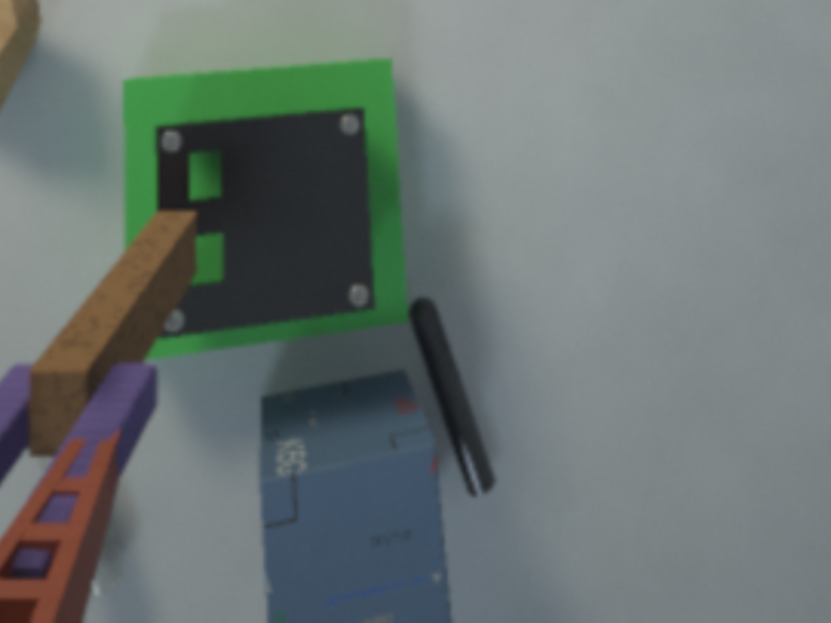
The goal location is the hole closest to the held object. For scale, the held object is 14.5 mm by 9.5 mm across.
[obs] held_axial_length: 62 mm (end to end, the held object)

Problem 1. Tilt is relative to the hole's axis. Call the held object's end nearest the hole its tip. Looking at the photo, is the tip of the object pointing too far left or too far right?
It's pointing too far right.

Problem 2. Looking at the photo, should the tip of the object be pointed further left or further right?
It should be pointed further left.

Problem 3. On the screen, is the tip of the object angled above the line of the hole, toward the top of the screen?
Yes

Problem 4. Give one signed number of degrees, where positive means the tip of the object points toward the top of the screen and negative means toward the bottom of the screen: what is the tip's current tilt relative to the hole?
12

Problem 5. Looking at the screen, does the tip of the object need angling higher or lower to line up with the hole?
Lower

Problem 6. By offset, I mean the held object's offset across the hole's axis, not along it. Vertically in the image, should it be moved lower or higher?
Higher
